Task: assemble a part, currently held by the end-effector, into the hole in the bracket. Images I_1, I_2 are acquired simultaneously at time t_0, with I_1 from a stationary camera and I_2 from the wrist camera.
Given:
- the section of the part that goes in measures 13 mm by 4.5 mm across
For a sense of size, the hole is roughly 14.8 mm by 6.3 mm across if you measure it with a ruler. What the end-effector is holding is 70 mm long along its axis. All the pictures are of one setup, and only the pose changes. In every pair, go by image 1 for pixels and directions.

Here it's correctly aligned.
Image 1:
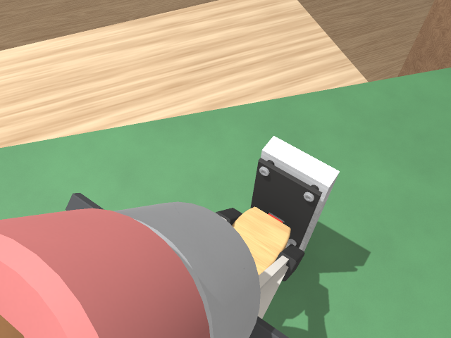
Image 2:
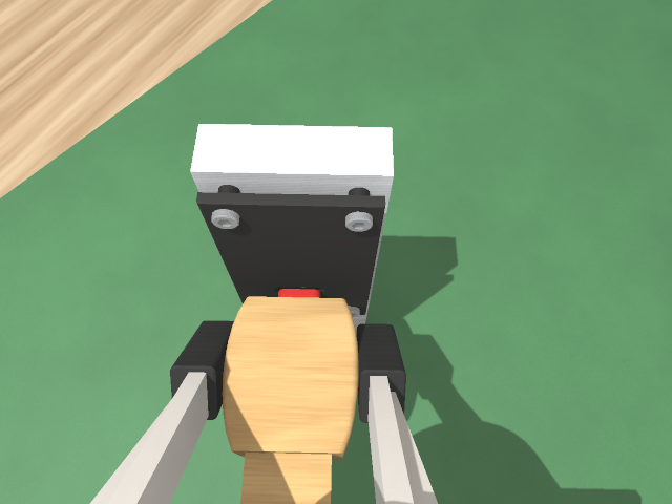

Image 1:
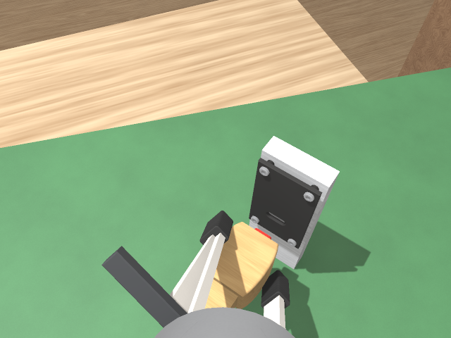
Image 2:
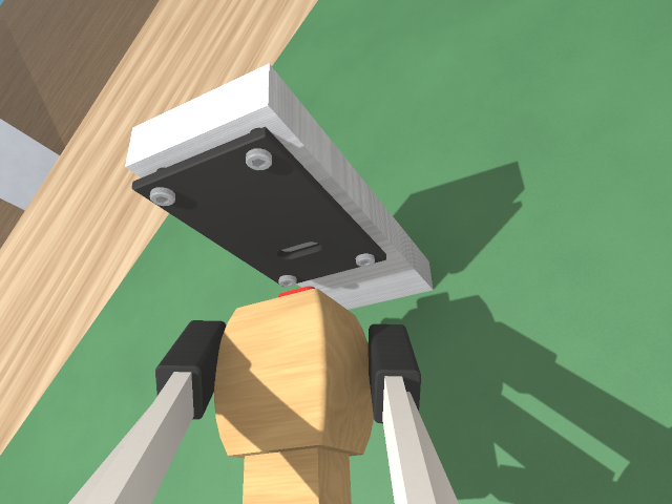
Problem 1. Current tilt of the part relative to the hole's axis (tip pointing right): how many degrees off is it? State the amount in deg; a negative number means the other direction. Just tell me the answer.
0
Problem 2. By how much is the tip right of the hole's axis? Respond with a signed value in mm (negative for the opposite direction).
-0.8
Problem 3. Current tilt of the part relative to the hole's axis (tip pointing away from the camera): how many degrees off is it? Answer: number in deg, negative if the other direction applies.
0
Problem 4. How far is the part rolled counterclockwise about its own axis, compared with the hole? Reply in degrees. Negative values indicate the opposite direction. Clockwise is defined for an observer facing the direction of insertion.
0
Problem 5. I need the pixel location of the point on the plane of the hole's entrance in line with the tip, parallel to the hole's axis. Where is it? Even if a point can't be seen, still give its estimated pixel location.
(274, 218)
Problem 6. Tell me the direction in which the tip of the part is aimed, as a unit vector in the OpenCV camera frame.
[0.57, -0.66, 0.49]

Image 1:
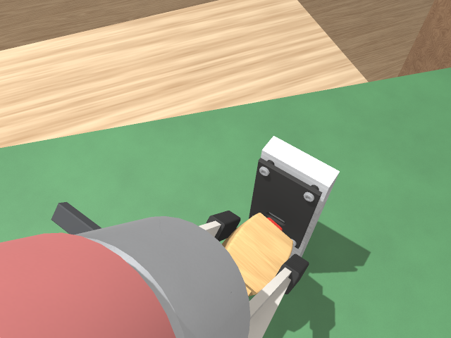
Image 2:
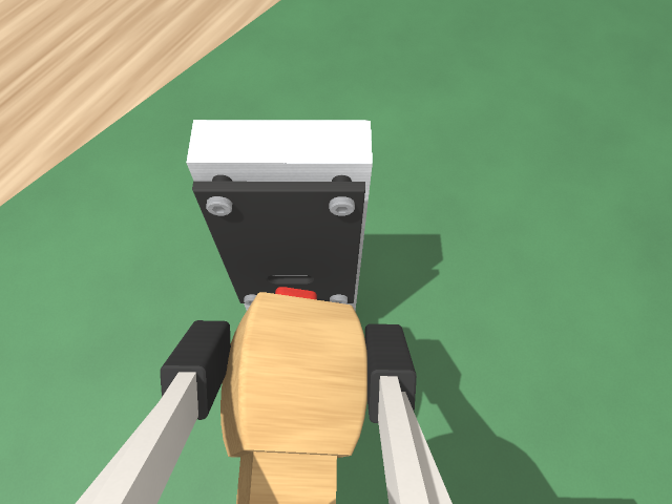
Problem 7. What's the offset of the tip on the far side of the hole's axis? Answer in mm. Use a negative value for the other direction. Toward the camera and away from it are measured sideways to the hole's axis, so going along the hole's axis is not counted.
-7.6
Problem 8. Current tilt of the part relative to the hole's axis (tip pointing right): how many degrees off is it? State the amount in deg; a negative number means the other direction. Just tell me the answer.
1
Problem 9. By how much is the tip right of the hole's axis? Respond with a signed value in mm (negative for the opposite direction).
1.5
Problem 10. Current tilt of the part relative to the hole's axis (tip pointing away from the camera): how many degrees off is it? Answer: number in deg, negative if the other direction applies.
-2
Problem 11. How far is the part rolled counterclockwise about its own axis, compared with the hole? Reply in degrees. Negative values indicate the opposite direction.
-20
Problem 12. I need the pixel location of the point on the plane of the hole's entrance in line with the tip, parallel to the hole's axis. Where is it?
(280, 215)
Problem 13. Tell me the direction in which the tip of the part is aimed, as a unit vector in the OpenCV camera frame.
[0.59, -0.67, 0.46]

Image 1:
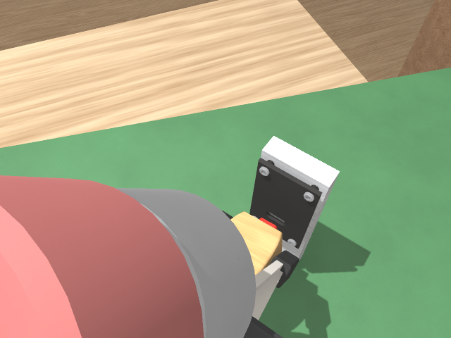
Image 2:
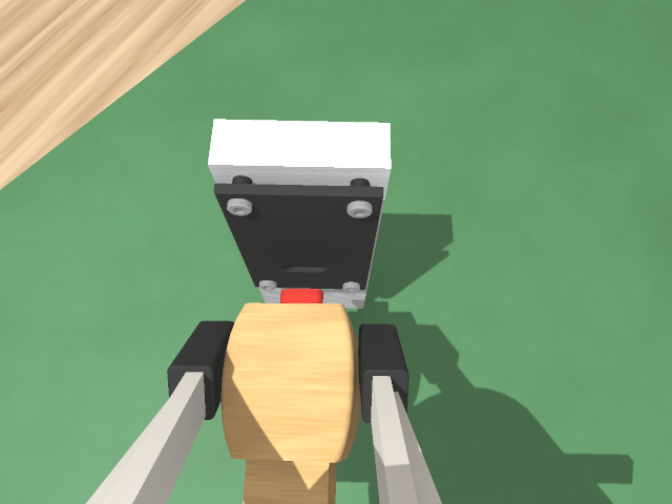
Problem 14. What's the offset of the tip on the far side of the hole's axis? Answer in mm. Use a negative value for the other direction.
-12.2
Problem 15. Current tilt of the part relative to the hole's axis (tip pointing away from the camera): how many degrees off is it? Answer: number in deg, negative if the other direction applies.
-4
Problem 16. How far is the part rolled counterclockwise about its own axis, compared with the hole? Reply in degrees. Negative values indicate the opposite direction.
7
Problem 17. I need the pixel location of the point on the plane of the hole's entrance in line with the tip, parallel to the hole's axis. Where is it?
(278, 209)
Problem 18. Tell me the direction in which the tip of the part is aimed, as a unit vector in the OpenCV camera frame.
[0.58, -0.70, 0.43]

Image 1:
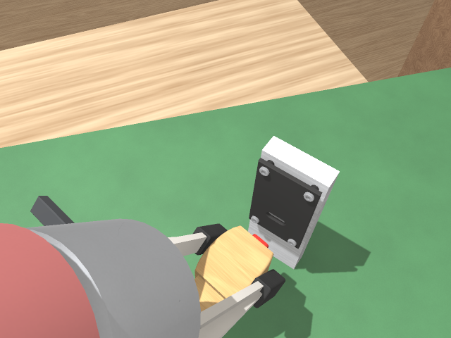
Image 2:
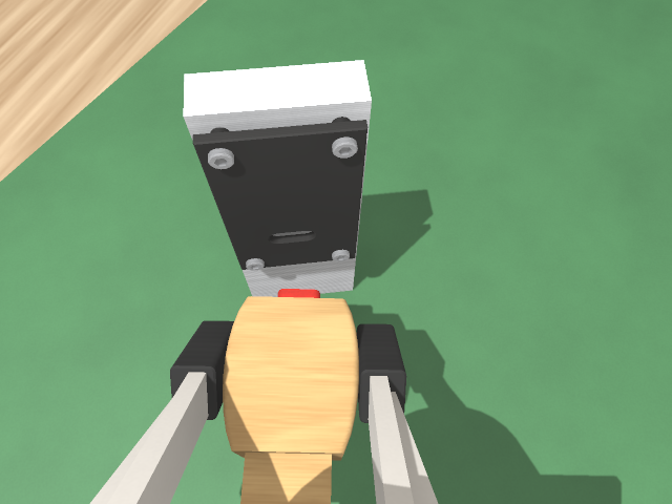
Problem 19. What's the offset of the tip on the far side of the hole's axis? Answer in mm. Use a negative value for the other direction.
-0.7
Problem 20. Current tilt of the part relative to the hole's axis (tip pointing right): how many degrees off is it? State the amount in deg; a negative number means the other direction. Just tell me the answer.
8
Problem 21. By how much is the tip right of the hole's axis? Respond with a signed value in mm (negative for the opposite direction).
0.6
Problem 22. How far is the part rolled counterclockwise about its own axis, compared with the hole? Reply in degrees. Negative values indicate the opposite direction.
-1
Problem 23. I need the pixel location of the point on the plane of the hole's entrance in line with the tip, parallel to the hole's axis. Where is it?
(276, 218)
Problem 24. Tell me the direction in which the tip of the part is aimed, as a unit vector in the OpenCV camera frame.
[0.67, -0.59, 0.44]
